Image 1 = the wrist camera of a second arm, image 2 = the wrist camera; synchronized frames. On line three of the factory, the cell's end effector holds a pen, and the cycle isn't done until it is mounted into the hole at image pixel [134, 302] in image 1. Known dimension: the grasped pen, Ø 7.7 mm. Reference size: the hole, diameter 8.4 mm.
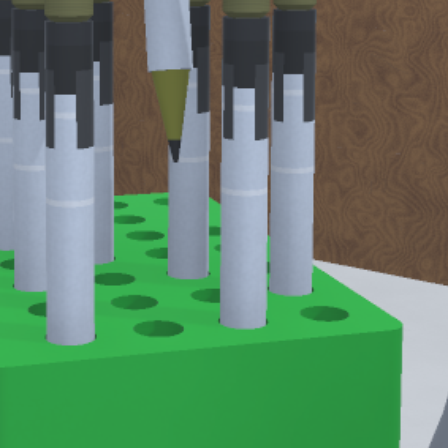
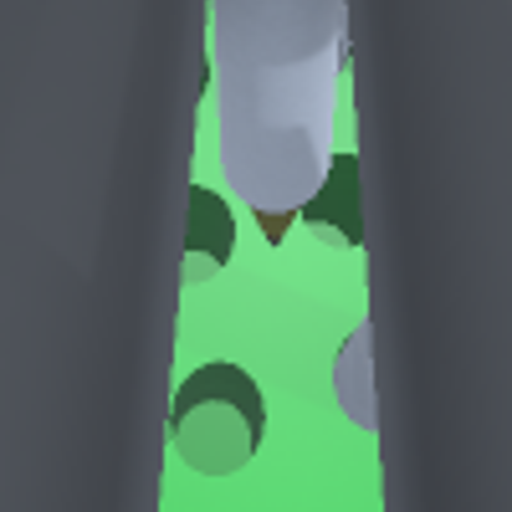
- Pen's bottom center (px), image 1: (175, 162)
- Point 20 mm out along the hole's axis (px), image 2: (191, 185)
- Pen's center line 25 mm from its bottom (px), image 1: (167, 16)
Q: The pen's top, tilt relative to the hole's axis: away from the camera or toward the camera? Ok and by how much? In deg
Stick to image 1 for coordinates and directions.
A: Away, 9.9 degrees
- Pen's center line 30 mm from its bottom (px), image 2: (276, 56)
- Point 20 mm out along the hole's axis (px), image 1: (134, 190)
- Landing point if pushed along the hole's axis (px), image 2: (261, 297)
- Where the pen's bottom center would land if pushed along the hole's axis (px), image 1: (175, 310)
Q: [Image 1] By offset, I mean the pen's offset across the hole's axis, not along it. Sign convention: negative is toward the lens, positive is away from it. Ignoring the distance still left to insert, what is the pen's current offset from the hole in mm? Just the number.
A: -5
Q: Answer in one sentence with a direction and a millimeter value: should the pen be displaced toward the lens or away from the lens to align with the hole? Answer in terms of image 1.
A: It should be displaced 5 mm away from the lens.
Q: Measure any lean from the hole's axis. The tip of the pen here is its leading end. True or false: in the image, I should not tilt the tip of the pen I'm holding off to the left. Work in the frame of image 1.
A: False
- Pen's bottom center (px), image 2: (274, 242)
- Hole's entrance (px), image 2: (191, 233)
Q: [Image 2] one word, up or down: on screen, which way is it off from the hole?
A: down
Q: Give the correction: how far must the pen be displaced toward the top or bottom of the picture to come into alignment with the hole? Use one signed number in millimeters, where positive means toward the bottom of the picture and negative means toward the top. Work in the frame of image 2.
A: -5 mm
